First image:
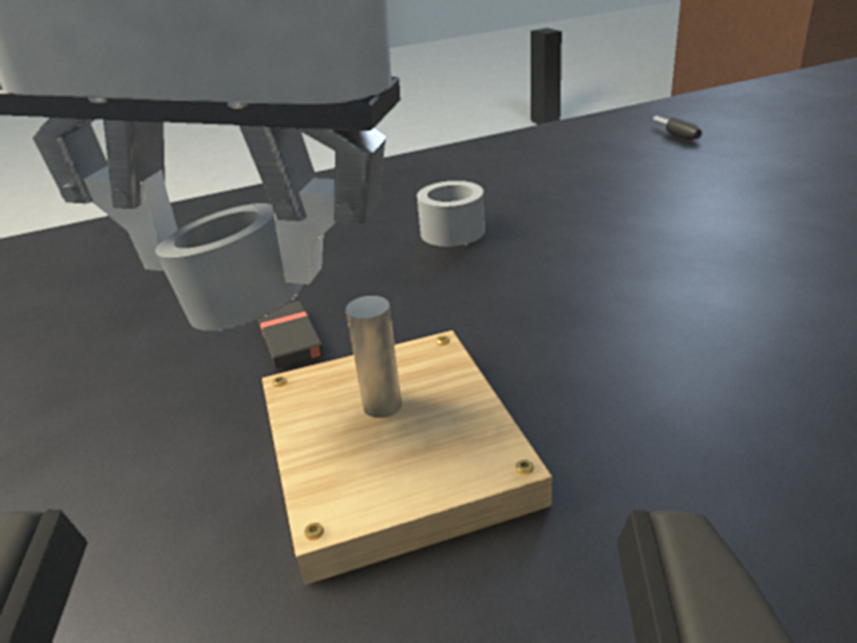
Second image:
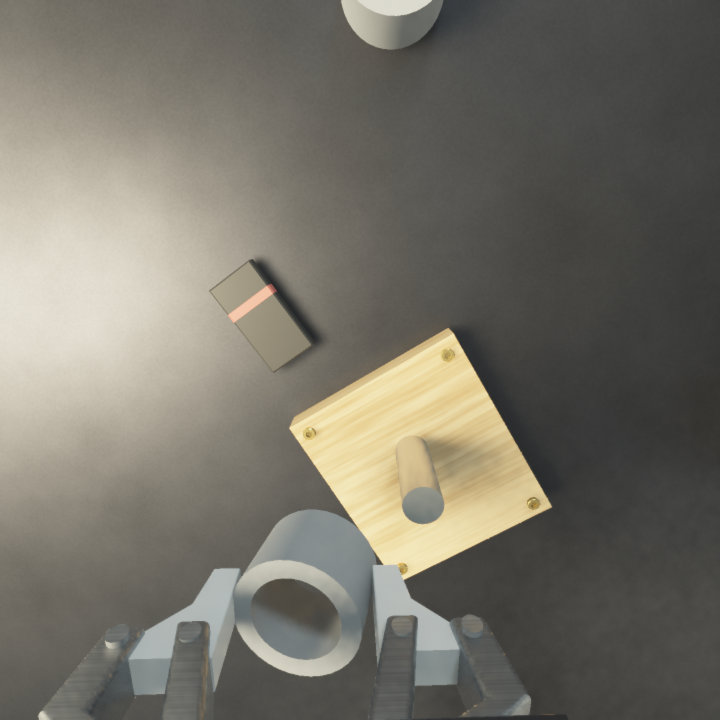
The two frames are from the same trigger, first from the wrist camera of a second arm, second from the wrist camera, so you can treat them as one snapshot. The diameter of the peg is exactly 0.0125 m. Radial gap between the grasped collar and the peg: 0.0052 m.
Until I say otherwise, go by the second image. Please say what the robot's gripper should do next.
Swing the grasped collar's rear end 10° right, pivoting on its leading end. Shift the grasped collar 30 mm right and 12 mm to the near side. Then push it straight on.
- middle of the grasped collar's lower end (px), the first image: (247, 299)
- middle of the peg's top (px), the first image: (367, 306)
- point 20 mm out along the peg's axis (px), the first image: (357, 243)
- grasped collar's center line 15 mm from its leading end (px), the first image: (226, 250)
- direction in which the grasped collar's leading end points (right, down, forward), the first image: [0.25, 0.85, 0.46]
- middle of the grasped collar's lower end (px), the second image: (320, 560)
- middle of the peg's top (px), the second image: (423, 505)
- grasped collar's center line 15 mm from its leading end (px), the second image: (303, 599)
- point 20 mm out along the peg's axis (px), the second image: (432, 551)
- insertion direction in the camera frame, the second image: [0.02, -0.25, 0.97]
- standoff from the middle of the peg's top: 8 mm
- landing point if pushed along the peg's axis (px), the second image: (323, 541)
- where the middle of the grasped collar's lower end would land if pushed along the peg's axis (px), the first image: (254, 324)
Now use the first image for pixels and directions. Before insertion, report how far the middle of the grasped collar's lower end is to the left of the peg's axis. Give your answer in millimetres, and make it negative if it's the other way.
+32
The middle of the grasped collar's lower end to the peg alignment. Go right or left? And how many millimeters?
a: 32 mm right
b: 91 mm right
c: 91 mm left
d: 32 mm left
a
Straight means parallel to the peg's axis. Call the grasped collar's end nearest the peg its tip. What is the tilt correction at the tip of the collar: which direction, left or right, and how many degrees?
Left, 9°
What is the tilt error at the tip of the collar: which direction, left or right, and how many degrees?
Right, 9°
